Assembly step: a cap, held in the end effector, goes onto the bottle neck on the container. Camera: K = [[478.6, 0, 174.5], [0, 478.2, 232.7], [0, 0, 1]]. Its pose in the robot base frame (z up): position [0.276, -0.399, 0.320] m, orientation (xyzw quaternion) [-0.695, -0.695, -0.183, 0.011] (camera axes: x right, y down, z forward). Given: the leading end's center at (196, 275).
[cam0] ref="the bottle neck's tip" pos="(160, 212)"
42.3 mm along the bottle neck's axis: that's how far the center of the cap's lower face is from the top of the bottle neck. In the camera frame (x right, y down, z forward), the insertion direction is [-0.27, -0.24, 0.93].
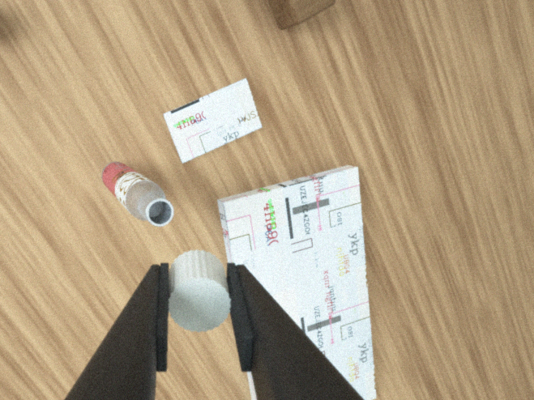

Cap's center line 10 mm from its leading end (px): (198, 291)
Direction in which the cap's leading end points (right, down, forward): [0.00, -0.39, 0.92]
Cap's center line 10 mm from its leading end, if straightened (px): (207, 286)
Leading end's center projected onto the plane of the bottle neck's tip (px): (163, 240)
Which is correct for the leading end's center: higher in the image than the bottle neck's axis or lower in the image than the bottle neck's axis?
Lower
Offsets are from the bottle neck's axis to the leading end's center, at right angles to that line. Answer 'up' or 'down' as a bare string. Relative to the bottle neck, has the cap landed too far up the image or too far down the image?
down
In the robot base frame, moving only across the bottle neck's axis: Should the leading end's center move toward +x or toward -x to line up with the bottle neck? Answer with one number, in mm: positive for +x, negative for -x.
-11
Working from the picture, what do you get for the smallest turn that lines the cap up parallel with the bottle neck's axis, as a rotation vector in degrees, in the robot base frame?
[-15, -9, 0]
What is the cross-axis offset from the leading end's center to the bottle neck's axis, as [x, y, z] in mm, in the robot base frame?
[-11.4, -1.6, 0.0]
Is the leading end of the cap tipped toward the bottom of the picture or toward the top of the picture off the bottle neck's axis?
Up
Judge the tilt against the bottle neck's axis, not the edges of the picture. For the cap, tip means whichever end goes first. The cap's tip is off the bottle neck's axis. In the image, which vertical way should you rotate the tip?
Down
